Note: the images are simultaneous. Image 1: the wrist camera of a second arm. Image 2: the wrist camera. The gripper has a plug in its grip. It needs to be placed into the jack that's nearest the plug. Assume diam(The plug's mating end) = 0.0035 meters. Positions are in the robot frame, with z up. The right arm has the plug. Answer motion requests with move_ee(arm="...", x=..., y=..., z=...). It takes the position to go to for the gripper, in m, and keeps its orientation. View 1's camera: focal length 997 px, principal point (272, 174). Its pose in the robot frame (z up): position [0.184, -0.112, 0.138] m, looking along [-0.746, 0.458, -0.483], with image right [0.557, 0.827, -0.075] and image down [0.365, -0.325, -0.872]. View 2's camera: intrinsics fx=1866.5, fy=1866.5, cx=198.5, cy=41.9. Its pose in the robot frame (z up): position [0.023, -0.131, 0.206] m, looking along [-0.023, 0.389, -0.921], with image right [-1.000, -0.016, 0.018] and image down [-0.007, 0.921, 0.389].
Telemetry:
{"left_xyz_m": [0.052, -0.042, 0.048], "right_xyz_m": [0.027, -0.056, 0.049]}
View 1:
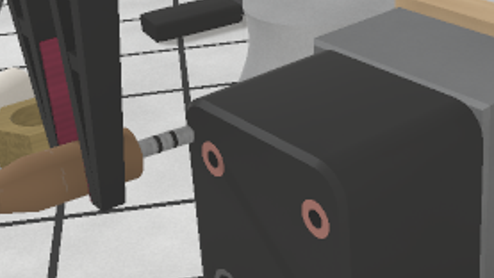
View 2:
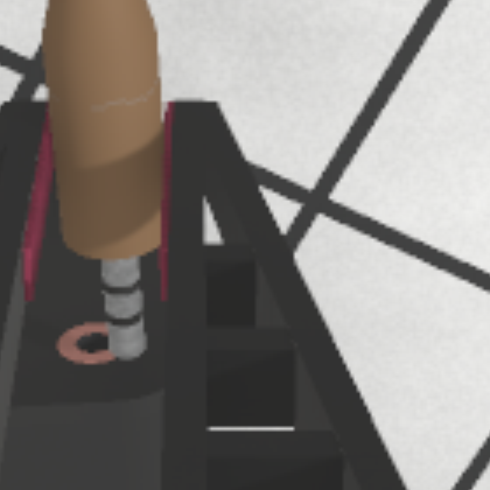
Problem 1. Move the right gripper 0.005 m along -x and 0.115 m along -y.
move_ee(arm="right", x=0.022, y=-0.171, z=0.049)
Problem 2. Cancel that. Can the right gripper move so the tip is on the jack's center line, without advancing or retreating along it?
move_ee(arm="right", x=0.031, y=-0.056, z=0.044)
